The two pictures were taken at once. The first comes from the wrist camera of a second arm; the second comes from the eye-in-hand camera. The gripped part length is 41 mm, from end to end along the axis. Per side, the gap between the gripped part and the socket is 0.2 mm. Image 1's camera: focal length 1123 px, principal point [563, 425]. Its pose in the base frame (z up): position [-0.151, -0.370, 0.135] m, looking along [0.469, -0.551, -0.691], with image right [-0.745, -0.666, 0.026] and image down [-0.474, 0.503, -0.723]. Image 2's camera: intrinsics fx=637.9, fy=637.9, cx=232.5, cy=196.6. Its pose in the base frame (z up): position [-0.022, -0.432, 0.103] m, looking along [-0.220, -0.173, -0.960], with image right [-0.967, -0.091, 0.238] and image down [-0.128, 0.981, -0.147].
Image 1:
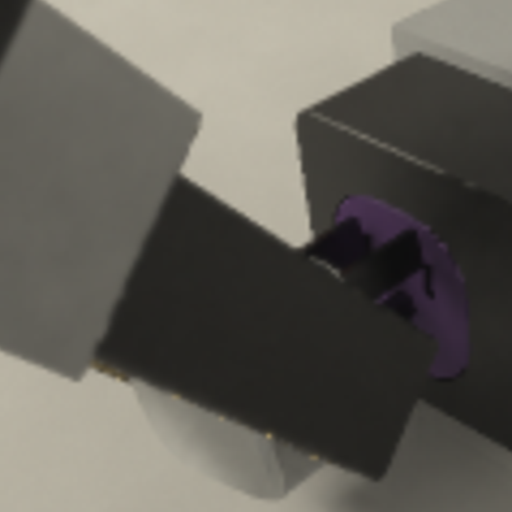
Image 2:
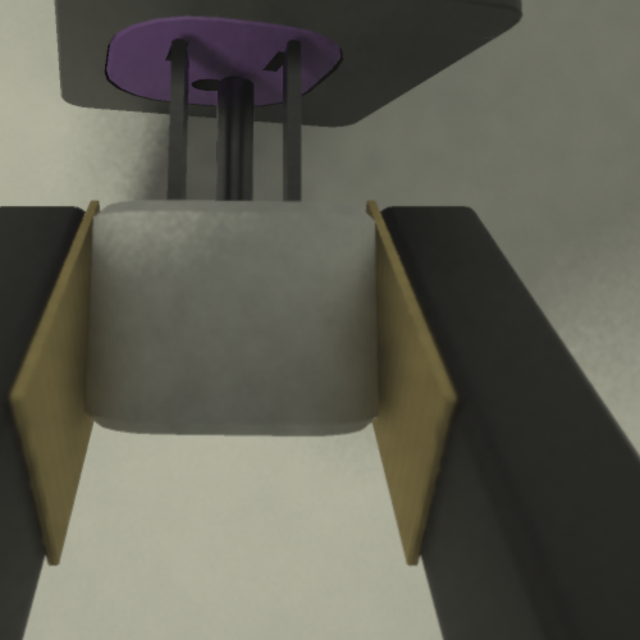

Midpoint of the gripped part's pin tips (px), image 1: [398, 269]
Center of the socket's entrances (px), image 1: [400, 291]
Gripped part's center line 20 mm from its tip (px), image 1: [303, 332]
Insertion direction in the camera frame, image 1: [0.60, -0.54, 0.59]
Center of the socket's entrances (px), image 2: [219, 70]
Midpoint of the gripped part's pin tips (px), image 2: [236, 64]
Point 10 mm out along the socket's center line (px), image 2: [217, 145]
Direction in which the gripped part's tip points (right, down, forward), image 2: [0.01, -0.99, 0.15]
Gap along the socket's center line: 1 mm
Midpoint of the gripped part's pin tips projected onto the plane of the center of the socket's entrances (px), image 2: [236, 57]
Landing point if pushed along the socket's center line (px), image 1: [402, 266]
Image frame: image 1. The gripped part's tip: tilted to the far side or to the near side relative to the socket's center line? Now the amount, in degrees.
0 degrees
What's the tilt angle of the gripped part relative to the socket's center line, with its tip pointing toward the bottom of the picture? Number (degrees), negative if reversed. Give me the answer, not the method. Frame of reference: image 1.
0
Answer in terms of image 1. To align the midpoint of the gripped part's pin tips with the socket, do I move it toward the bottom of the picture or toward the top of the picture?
Down
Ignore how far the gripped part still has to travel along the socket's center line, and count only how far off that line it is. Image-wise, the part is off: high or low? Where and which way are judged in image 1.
High
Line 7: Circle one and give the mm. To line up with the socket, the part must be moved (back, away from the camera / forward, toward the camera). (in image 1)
Back, away from the camera, 4 mm
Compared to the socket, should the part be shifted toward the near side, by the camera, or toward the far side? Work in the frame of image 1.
Toward the far side, 4 mm.
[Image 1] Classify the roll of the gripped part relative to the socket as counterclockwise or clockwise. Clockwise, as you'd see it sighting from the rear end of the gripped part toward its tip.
Counterclockwise
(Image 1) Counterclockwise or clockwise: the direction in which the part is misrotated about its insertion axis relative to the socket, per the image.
counterclockwise
